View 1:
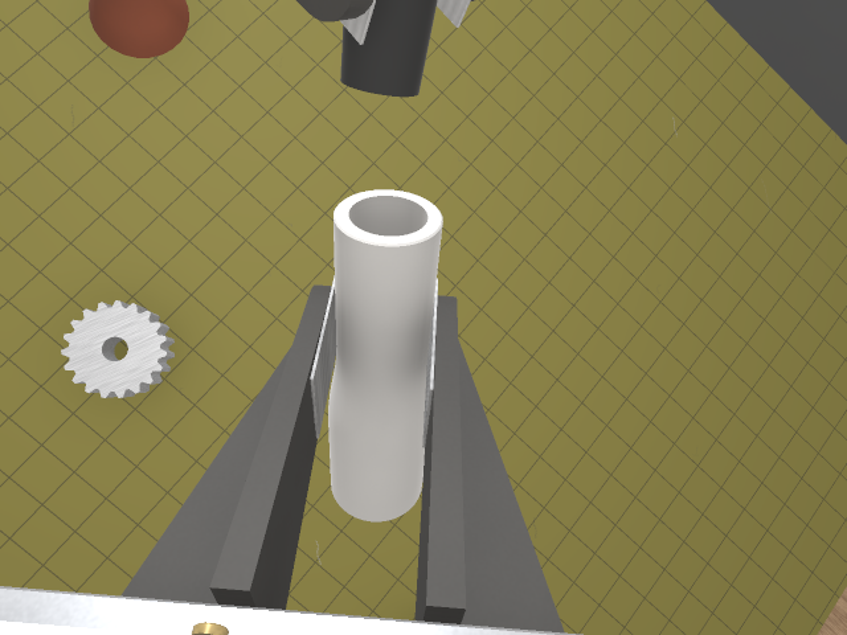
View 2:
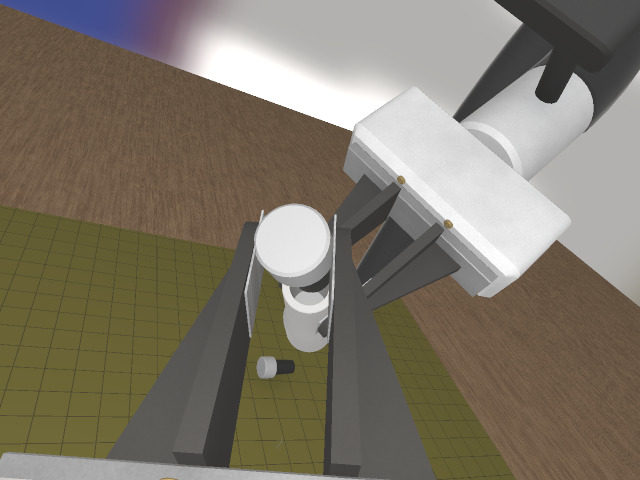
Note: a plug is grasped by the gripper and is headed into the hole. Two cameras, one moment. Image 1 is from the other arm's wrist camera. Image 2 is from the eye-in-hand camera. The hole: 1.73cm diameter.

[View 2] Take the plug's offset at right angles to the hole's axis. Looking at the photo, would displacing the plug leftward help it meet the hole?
Yes
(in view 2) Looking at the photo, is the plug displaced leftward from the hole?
No
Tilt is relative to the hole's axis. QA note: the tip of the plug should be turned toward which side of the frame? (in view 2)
Left
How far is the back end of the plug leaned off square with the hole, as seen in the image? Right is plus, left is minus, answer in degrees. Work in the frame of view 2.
-9.9°
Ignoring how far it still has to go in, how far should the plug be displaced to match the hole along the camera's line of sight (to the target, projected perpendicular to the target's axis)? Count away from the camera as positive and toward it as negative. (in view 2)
+2.7 mm
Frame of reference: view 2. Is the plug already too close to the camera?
Yes
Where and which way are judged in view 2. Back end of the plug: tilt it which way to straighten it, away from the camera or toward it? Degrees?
Away from the camera, 2.1°
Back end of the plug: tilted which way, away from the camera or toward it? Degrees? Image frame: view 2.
Toward the camera, 2.1°
